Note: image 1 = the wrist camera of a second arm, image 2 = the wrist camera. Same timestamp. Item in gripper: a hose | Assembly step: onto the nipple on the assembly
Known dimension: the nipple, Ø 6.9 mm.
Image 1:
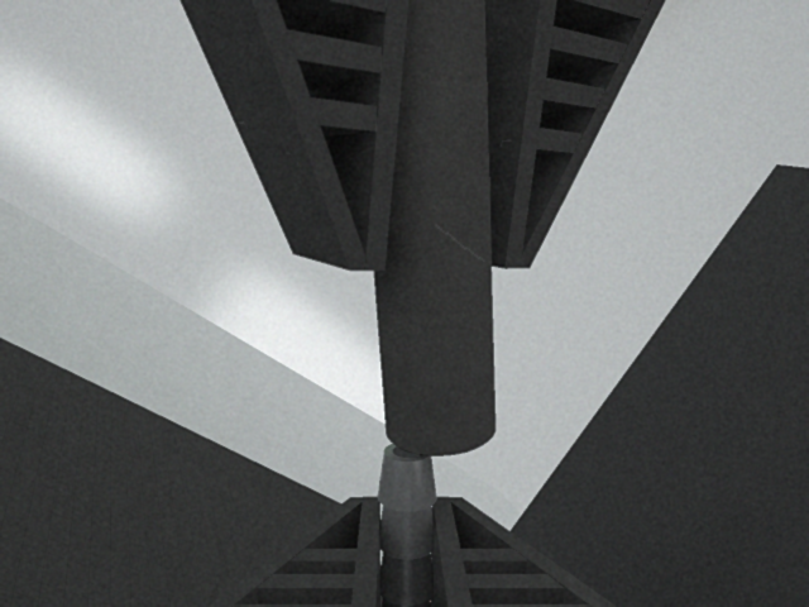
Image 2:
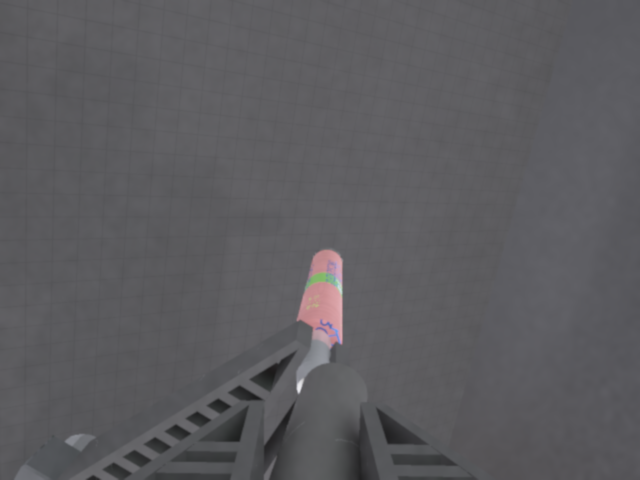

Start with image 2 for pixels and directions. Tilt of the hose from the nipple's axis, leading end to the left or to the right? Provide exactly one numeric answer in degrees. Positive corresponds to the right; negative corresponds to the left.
5
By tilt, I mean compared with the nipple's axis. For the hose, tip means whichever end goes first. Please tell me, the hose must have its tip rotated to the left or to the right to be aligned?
To the left.
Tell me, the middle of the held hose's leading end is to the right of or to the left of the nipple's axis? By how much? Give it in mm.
right, 4.6 mm
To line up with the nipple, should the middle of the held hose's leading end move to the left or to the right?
left
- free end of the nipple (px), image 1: (407, 451)
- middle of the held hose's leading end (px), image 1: (440, 430)
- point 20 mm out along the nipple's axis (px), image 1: (408, 277)
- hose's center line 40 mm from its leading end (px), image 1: (421, 67)
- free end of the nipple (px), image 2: (311, 388)
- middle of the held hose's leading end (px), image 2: (334, 392)
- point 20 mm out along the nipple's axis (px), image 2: (303, 447)
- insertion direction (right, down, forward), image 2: [0.06, -0.18, 0.98]
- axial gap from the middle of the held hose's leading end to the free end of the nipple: 1.5 mm
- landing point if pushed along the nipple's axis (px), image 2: (334, 389)
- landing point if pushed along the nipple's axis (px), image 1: (440, 442)
